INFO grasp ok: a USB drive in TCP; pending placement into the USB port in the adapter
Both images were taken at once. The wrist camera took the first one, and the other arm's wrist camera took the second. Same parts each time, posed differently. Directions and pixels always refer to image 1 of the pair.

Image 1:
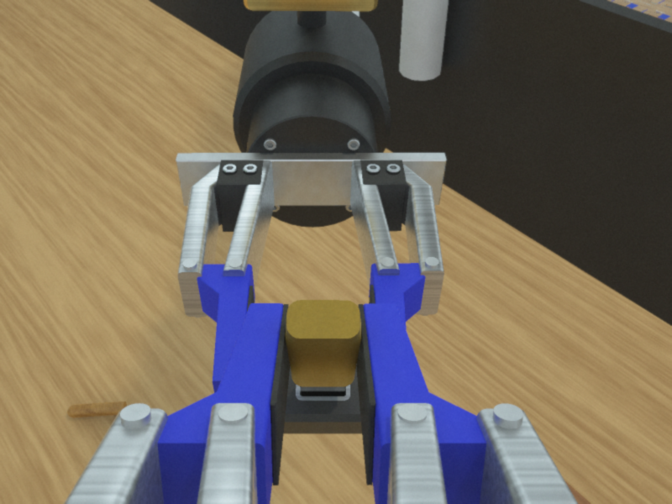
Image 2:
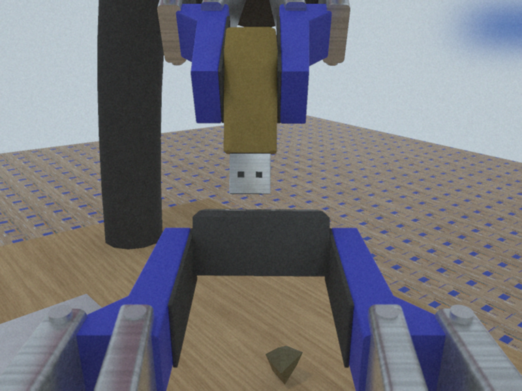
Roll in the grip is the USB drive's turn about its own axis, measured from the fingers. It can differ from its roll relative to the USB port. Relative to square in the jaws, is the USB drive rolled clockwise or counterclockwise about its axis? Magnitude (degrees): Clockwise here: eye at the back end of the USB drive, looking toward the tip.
0°

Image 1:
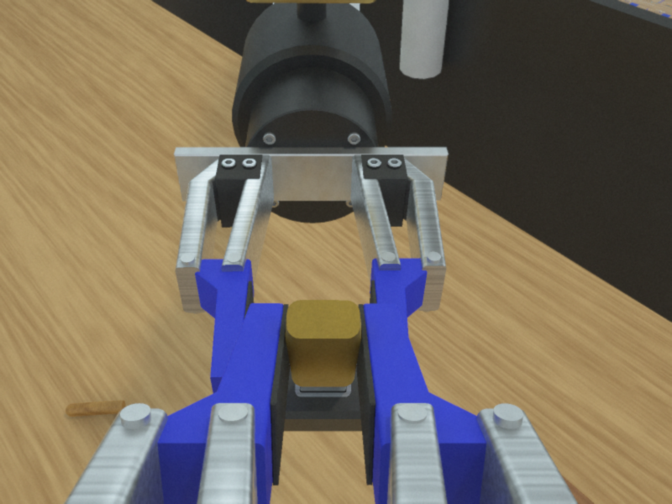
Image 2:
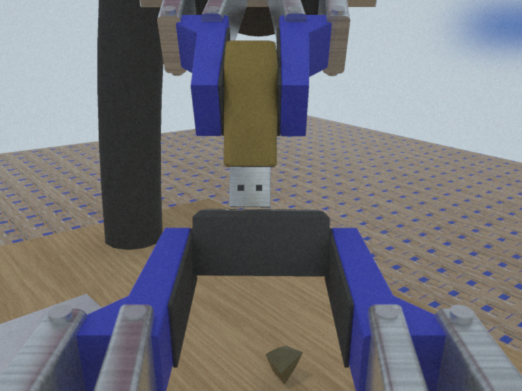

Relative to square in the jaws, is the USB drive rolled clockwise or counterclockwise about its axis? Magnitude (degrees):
0°

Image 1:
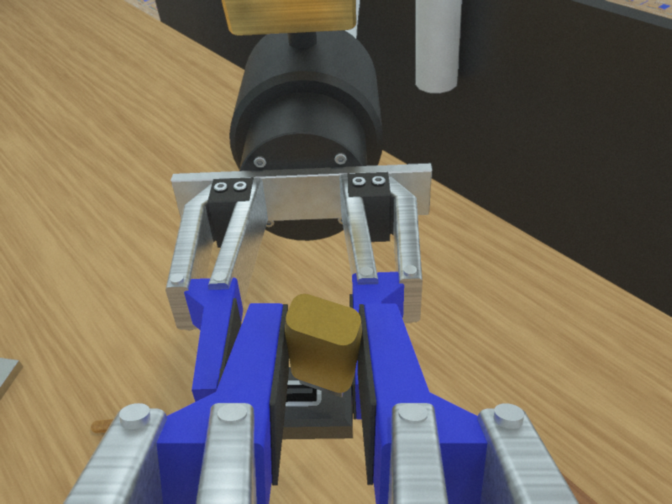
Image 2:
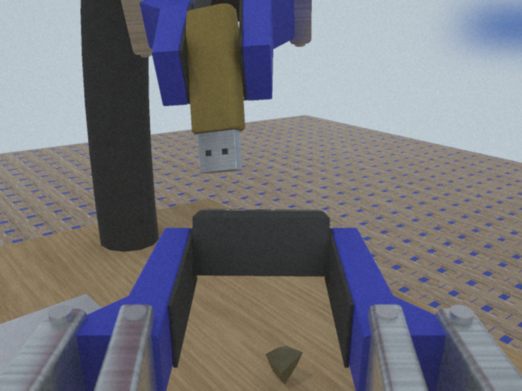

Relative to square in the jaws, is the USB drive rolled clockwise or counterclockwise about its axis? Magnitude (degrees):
Clockwise, 19°

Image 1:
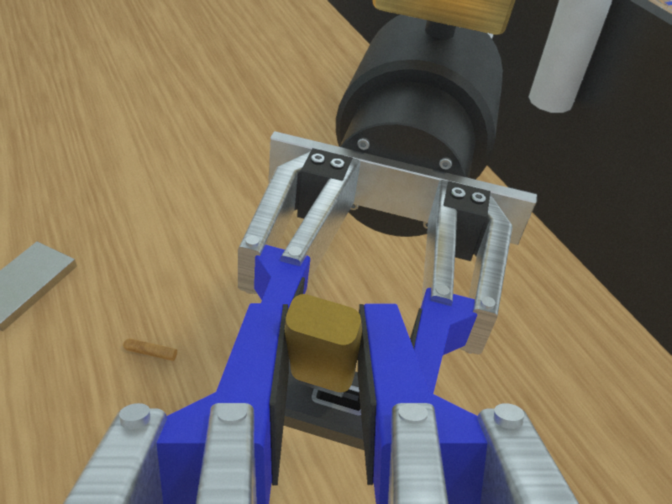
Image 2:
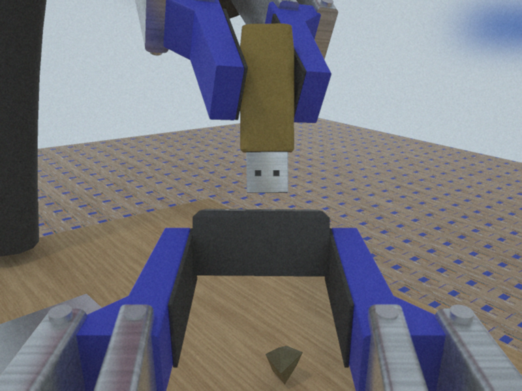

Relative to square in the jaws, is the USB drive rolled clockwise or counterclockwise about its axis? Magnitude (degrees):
Clockwise, 17°
